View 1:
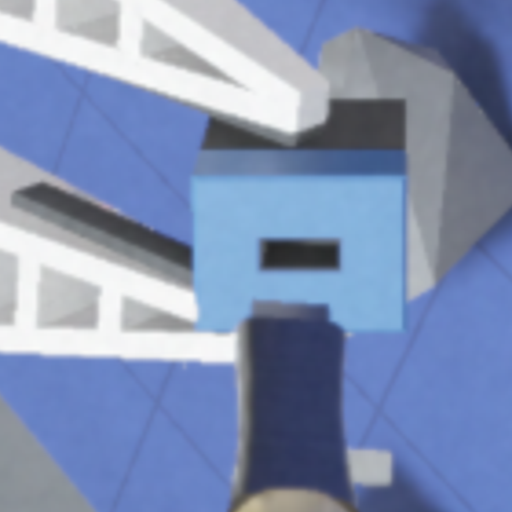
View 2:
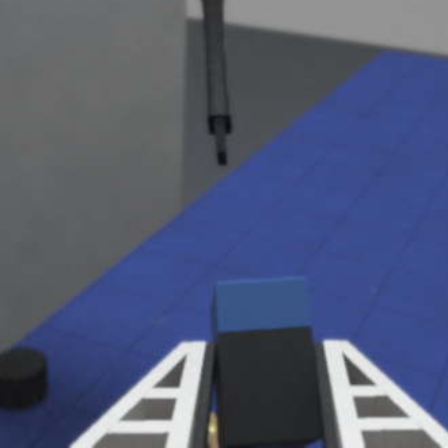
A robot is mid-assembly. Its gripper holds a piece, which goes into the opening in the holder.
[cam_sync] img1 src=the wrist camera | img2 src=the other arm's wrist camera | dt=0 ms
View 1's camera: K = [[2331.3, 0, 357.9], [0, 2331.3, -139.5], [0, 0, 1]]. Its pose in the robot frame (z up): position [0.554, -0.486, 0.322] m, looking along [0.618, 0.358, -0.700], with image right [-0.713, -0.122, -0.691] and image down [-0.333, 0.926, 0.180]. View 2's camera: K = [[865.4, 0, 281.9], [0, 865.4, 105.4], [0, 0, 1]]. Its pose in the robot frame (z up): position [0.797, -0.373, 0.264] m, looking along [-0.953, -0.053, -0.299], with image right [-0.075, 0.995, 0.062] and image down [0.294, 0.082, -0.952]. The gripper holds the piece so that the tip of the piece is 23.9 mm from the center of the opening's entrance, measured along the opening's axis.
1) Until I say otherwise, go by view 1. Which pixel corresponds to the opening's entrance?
[300, 255]
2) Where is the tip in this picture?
[289, 311]
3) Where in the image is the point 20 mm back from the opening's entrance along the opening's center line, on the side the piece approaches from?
[288, 344]
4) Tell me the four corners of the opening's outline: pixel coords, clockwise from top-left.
[260, 241], [339, 241], [339, 269], [261, 269]
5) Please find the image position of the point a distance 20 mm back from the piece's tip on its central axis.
[291, 423]
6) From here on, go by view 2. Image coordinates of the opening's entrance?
[255, 292]
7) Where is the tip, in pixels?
[221, 159]
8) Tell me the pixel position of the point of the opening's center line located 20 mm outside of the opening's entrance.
[247, 178]
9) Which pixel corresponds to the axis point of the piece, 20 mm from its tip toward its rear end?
[216, 61]
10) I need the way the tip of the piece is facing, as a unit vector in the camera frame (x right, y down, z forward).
[0.09, 0.88, -0.46]
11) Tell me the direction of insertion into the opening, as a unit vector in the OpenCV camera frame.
[0.09, 0.91, -0.41]
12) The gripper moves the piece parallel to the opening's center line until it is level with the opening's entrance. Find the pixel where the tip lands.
[230, 294]
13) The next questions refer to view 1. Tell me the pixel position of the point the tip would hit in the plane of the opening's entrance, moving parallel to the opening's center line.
[303, 209]
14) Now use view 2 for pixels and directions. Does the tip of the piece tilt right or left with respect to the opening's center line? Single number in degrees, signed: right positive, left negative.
0
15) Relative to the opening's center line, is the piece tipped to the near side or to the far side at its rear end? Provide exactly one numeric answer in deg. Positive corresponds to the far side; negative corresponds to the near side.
3
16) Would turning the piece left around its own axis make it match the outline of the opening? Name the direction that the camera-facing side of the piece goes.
no
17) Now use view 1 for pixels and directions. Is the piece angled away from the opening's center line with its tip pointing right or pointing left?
left
